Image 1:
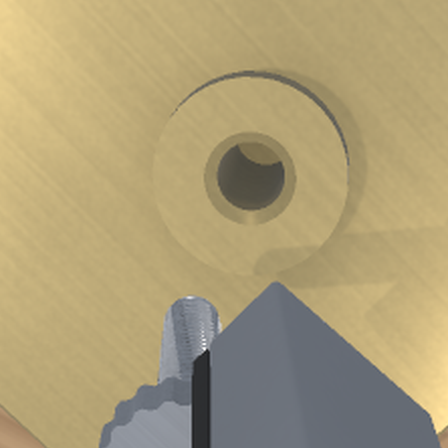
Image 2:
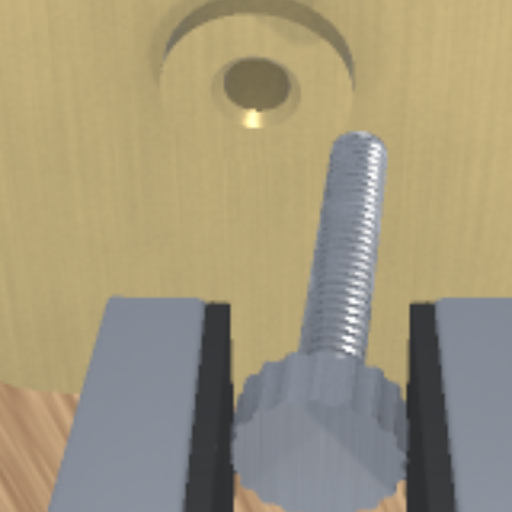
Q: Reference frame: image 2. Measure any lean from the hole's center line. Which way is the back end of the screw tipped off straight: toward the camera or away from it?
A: The back end is tipped toward the camera.
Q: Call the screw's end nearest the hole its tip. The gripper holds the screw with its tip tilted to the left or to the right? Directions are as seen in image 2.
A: The tip is tilted to the right.
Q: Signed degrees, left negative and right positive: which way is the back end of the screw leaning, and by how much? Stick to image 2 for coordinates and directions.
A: -4°
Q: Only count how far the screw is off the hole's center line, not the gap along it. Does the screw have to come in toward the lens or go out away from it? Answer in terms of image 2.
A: out
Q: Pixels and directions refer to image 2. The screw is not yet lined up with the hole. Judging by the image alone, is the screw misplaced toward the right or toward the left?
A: Toward the right
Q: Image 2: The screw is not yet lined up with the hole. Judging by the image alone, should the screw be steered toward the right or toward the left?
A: Toward the left
